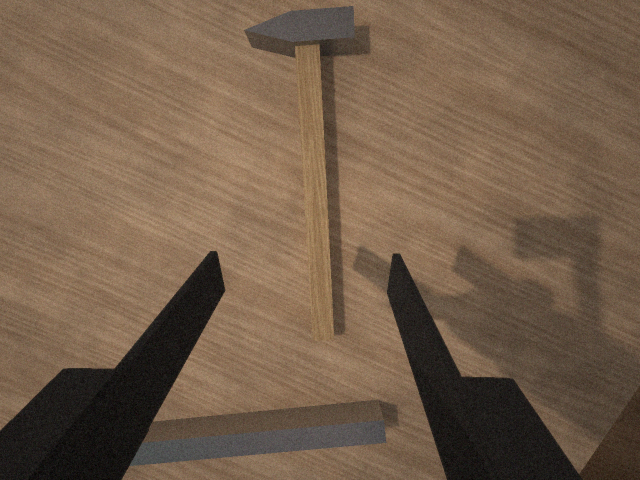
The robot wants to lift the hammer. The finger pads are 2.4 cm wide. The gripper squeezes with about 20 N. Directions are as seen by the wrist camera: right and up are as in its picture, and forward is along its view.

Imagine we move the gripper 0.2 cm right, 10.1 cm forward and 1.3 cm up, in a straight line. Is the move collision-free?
Yes

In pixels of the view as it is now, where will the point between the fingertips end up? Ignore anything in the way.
(314, 243)

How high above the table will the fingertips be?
1.5 cm

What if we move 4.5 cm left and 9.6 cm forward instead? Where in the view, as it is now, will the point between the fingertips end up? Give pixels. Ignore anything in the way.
(259, 258)

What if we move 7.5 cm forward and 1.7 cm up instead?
(310, 238)

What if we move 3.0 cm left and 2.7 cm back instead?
(223, 280)

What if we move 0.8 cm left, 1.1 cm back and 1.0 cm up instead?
(286, 252)
